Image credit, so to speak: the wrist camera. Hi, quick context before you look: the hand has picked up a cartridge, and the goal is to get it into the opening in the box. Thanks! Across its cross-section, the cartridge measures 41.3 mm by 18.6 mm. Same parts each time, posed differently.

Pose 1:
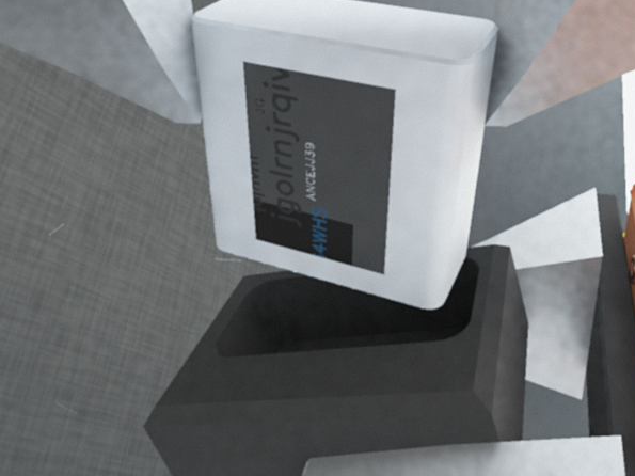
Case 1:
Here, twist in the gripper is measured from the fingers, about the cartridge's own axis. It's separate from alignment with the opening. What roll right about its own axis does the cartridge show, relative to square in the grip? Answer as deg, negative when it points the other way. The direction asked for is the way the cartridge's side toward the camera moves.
-24
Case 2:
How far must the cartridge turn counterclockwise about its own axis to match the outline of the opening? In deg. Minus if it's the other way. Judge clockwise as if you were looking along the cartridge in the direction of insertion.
8
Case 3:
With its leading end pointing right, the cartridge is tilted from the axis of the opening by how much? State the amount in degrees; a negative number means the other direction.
-17
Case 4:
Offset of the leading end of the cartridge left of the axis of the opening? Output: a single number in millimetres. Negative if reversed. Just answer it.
-3
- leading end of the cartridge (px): (340, 249)

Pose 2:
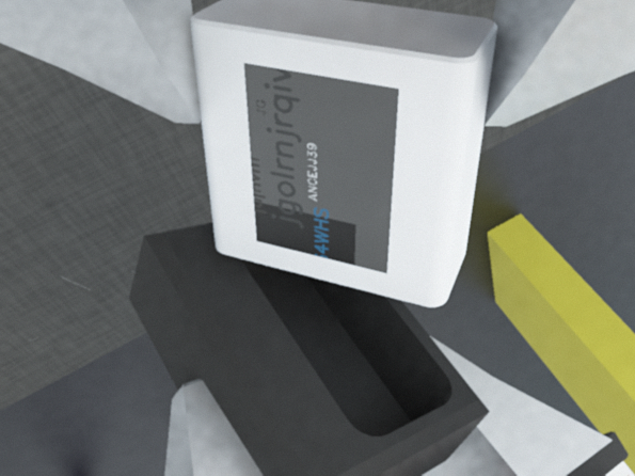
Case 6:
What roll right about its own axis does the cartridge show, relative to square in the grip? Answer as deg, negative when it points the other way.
-22
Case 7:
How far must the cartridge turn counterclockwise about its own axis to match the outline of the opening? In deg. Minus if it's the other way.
-32
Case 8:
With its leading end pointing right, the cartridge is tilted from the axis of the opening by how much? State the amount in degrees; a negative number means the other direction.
20
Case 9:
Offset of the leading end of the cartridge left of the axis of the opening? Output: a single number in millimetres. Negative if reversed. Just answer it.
5
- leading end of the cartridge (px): (340, 249)

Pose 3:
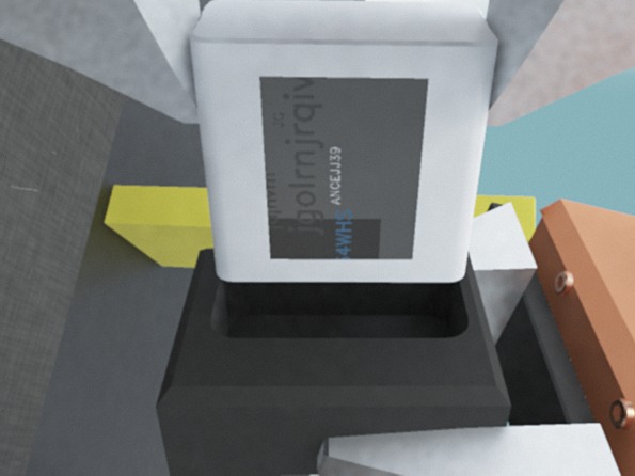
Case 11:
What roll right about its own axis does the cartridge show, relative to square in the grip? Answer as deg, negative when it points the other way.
0
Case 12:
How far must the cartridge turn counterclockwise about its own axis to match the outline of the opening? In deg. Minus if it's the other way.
0
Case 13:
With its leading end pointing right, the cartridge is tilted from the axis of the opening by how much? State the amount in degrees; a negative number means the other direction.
0
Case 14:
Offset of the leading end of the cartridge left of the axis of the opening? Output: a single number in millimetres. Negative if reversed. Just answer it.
0
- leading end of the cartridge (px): (340, 249)

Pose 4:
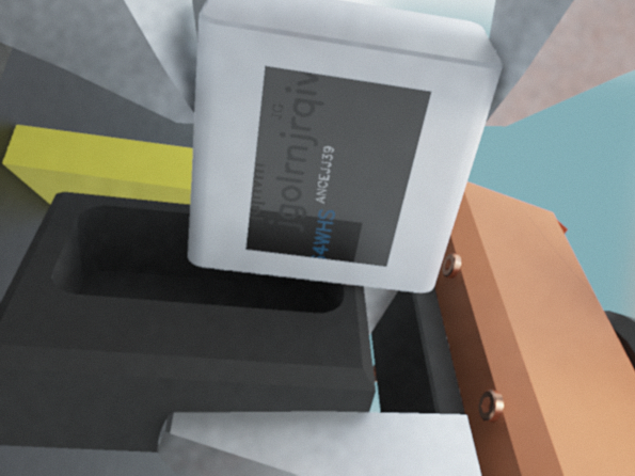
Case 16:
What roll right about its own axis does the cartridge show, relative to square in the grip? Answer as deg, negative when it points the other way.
0
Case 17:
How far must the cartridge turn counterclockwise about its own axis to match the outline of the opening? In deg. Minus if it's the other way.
3
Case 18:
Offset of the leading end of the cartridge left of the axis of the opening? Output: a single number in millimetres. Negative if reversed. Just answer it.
-18
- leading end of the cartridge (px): (314, 248)

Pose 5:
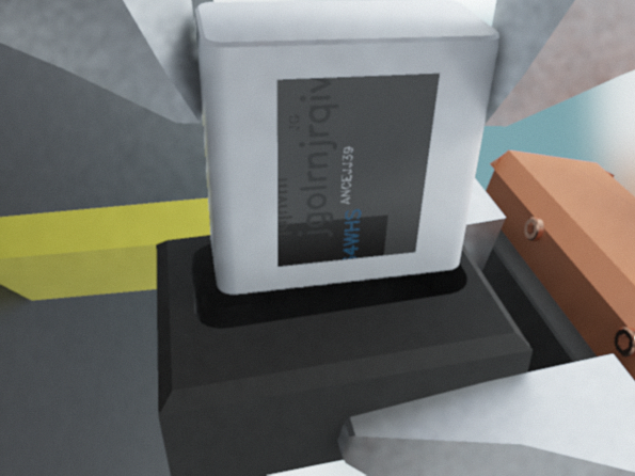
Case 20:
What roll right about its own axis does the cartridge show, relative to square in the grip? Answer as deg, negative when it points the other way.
13
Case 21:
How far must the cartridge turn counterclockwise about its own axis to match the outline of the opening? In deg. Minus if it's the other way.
0
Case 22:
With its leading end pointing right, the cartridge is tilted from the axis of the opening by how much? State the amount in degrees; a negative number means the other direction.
-2
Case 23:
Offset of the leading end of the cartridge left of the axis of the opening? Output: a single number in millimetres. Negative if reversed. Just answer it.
-1
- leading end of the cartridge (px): (334, 250)

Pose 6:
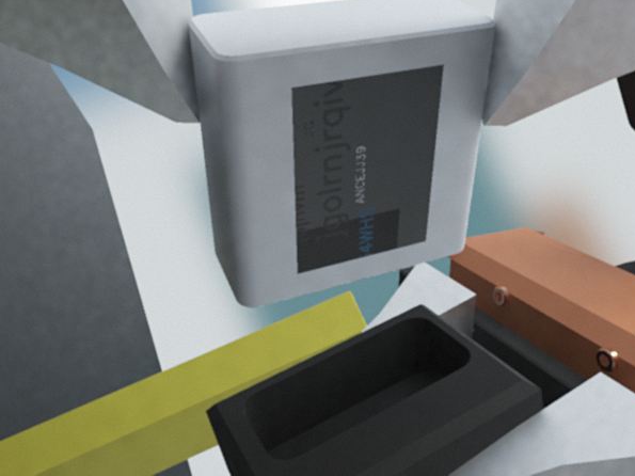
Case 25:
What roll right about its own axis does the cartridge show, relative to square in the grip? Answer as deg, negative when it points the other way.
23
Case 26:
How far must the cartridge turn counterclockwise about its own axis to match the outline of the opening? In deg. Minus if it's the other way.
5
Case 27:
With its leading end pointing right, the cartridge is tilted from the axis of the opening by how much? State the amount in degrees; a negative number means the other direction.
-11
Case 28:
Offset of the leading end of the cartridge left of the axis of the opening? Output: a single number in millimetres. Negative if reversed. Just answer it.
-3
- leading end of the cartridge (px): (340, 249)
